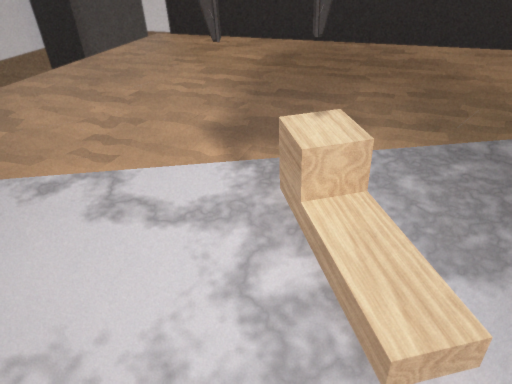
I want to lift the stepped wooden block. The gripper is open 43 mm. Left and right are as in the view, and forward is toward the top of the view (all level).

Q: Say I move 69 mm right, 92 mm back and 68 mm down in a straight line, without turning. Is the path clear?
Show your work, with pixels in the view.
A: Path of the gripper's tip: (267, 37) to (473, 287)
Height above the table: 98 mm to 30 mm
Nothing is in the way.
Answer: Yes.
